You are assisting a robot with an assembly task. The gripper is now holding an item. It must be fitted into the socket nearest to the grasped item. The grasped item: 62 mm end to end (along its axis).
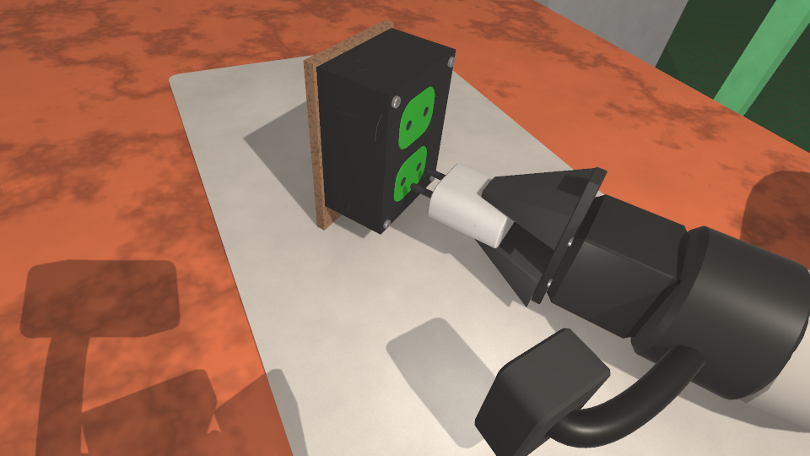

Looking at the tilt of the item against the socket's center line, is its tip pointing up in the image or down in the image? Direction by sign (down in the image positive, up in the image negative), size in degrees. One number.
0
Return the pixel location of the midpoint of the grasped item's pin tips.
(419, 177)
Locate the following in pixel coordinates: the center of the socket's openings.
(411, 174)
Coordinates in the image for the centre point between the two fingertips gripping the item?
(481, 205)
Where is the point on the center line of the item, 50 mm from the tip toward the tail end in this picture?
(491, 210)
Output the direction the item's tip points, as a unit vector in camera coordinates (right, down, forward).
[-0.84, -0.43, 0.33]
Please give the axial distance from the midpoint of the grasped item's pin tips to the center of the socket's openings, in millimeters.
6.1 mm
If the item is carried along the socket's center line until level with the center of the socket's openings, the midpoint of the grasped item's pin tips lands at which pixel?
(411, 174)
